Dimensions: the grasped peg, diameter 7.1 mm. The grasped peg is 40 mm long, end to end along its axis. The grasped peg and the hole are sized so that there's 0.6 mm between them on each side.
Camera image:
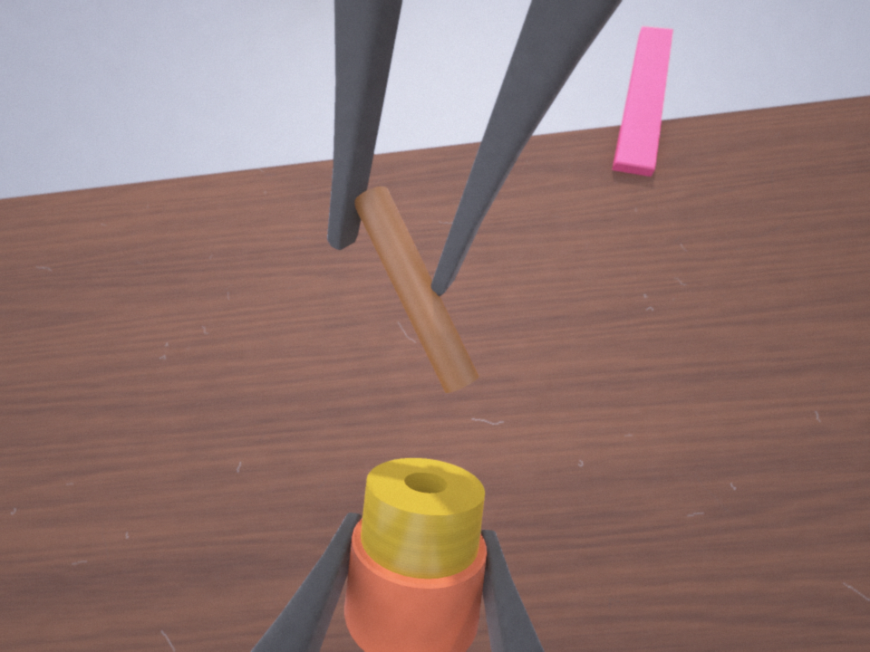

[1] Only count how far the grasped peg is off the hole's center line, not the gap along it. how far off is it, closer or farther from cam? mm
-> farther, 1 mm
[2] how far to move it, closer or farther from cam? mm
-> closer, 1 mm
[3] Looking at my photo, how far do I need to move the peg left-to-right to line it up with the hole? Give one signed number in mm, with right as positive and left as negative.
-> -5 mm
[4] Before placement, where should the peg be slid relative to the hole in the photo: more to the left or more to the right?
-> It should be slid more to the left.
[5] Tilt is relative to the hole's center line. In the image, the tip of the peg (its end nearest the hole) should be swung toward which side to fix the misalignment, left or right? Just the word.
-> left
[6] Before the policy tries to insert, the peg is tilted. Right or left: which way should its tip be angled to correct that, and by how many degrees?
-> Left, 32 degrees
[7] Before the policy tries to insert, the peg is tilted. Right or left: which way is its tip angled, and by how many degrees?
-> Right, 32 degrees
